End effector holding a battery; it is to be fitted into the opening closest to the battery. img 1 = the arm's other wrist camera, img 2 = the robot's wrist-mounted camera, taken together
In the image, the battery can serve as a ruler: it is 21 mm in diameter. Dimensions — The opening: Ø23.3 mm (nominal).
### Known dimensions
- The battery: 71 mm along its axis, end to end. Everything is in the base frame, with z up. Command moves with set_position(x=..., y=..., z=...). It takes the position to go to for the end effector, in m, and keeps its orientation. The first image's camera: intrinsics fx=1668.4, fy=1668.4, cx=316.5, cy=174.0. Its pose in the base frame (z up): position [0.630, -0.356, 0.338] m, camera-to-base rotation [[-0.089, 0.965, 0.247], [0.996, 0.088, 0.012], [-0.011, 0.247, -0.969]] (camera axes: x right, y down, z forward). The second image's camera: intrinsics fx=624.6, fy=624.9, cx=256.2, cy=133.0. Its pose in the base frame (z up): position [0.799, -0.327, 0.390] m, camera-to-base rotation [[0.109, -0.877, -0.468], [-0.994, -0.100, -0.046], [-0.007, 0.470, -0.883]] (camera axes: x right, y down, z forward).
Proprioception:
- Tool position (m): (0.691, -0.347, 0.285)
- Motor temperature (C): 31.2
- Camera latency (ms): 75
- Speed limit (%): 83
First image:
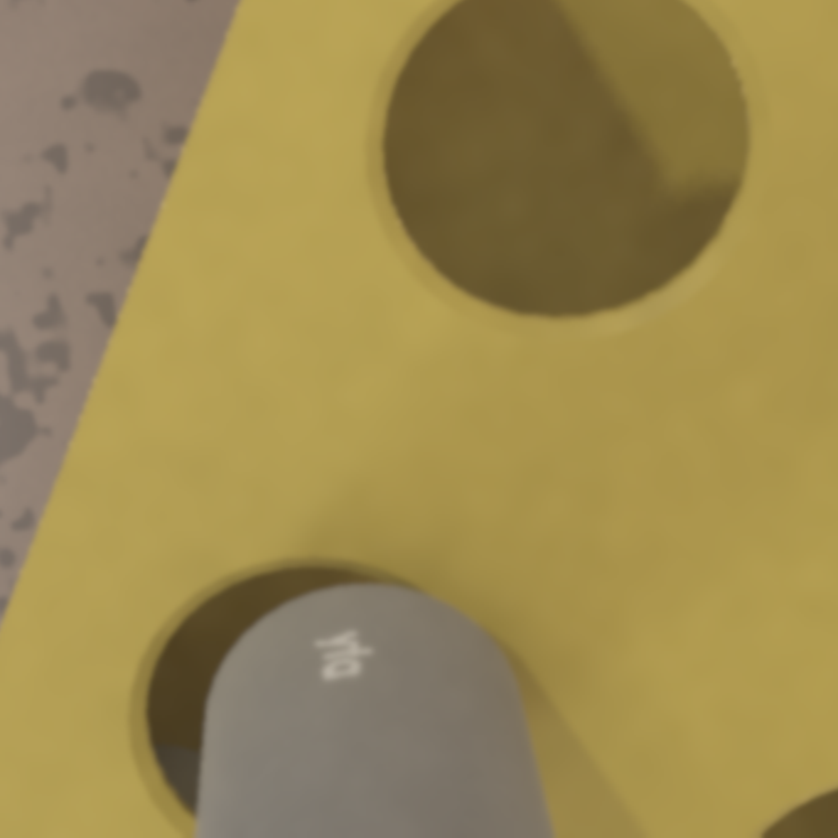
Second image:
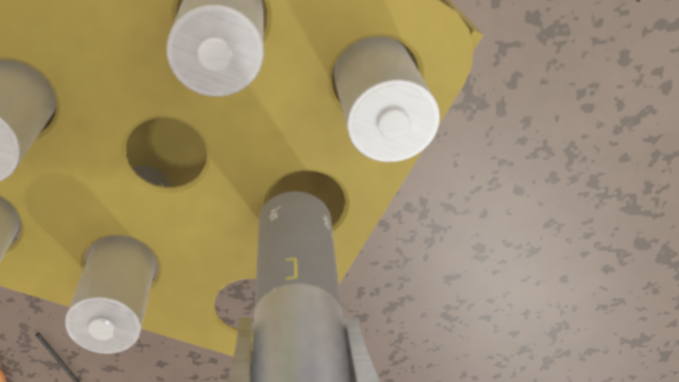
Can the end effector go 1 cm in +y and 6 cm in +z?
set_position(x=0.691, y=-0.337, z=0.345)
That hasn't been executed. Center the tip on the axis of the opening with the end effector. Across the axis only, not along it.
set_position(x=0.694, y=-0.350, z=0.285)
